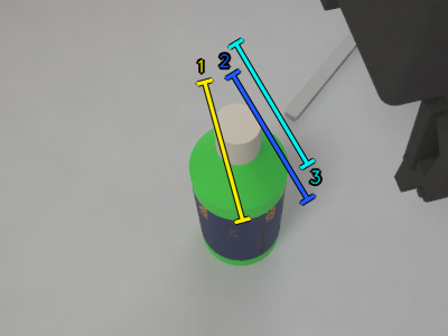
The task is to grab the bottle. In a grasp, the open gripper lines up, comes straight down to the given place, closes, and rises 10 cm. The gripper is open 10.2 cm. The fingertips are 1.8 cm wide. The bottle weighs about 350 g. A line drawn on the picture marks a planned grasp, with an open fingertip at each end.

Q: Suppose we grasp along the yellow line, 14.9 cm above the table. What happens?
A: It's held firmly, and lifts cleanly.
